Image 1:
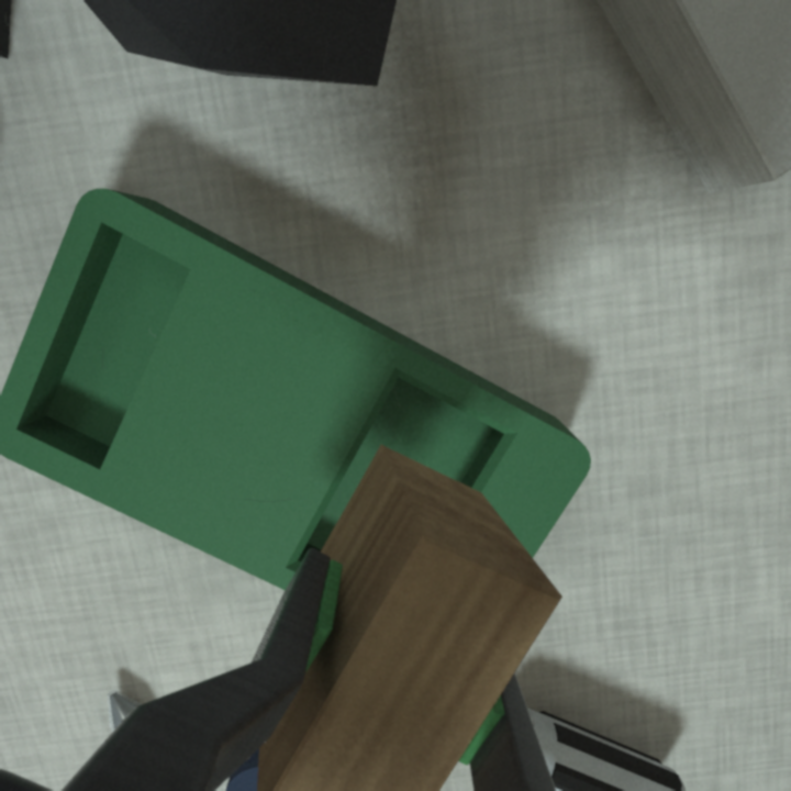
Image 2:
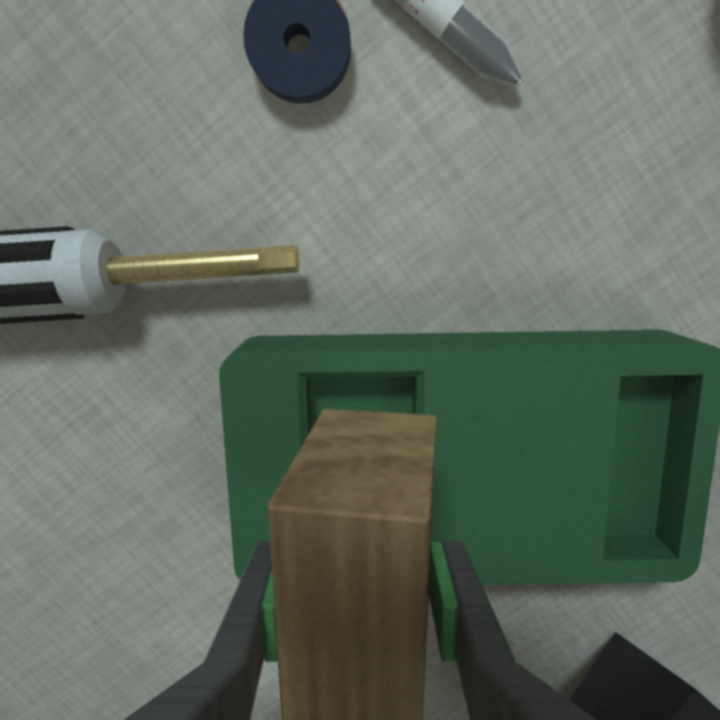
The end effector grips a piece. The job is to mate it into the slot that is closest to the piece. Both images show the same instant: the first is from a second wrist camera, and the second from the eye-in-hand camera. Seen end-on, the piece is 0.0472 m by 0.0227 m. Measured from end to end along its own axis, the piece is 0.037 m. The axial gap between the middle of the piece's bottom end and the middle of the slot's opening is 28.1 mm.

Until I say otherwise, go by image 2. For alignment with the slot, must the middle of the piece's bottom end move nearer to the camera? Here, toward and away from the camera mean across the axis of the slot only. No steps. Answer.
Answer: no
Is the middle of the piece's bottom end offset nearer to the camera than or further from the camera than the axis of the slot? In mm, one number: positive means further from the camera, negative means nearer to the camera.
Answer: -4.4
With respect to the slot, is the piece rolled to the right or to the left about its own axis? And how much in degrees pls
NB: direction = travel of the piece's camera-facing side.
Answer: right, 0.9 degrees
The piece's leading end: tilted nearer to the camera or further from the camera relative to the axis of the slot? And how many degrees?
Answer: nearer, 3.7 degrees
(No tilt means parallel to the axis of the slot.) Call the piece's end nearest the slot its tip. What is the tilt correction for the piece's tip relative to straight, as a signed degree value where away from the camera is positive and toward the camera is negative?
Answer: +3.7°
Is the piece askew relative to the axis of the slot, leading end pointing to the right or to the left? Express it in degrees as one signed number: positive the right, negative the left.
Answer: 9.3
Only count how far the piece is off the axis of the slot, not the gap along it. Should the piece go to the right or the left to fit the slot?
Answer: It should go to the left.
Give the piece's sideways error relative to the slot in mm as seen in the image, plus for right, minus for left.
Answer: +3.5 mm
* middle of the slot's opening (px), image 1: [398, 502]
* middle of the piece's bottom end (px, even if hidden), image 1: [372, 570]
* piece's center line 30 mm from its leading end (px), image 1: [400, 677]
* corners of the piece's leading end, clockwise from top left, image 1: [381, 446], [477, 493], [365, 682], [268, 648]
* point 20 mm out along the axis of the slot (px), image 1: [398, 540]
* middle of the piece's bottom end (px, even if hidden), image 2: [378, 513]
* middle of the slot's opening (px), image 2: [362, 475]
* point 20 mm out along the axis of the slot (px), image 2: [363, 513]
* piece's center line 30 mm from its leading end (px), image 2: [355, 616]
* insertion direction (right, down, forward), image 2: [0.00, -0.23, 0.97]
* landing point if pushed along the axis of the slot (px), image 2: [375, 459]
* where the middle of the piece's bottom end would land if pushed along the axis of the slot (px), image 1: [377, 511]
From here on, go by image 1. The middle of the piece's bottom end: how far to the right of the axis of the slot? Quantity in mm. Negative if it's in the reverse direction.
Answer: -5.0
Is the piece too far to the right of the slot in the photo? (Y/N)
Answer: N
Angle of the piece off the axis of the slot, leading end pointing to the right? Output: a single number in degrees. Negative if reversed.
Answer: -9.9
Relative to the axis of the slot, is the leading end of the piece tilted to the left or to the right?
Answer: left
